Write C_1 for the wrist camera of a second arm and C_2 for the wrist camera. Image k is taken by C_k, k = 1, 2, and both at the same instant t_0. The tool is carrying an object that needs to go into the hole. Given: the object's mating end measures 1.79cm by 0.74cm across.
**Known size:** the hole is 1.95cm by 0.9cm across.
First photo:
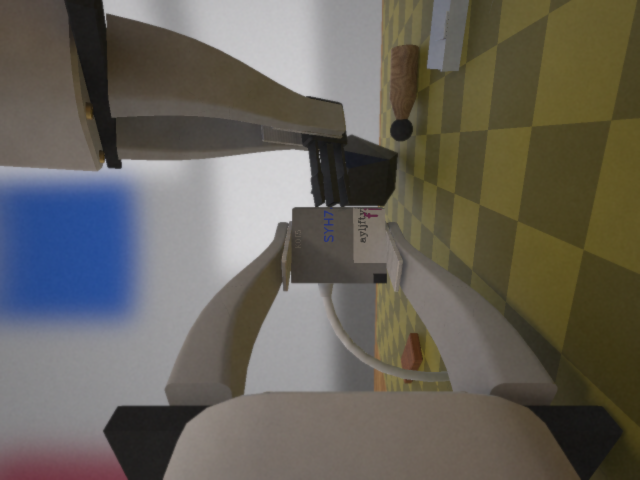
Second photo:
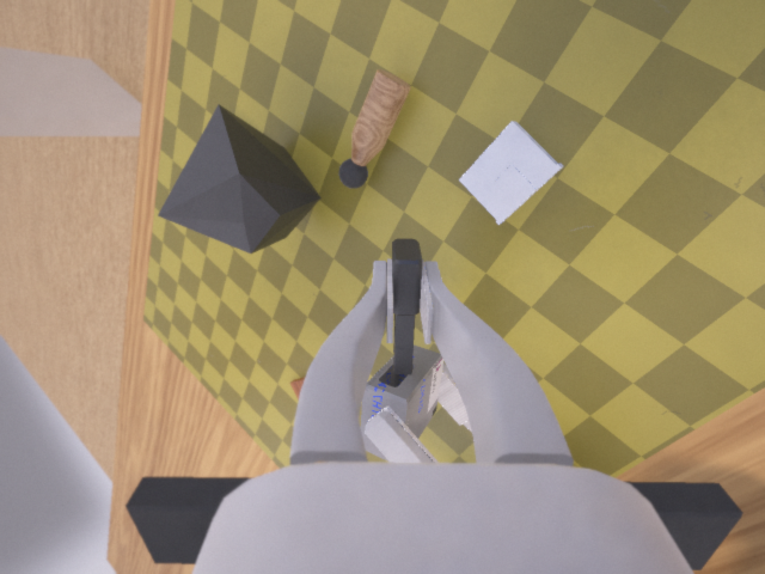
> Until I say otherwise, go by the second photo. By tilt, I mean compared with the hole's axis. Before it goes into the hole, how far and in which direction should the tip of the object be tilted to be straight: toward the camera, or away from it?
6.2° toward the camera
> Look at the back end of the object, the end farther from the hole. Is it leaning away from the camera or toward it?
Toward it
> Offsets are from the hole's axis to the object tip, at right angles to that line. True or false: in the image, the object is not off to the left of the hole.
True
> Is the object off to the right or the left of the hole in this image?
The right
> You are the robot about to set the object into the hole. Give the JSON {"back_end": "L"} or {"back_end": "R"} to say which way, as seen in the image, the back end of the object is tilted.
{"back_end": "L"}
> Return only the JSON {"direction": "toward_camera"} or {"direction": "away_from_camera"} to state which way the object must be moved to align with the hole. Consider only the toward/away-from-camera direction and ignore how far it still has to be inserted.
{"direction": "toward_camera"}
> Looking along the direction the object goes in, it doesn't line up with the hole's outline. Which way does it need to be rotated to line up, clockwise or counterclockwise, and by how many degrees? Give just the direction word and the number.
clockwise 28.4
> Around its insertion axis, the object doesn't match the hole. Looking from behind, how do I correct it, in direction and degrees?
Clockwise by 28.4°
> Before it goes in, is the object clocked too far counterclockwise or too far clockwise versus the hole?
counterclockwise
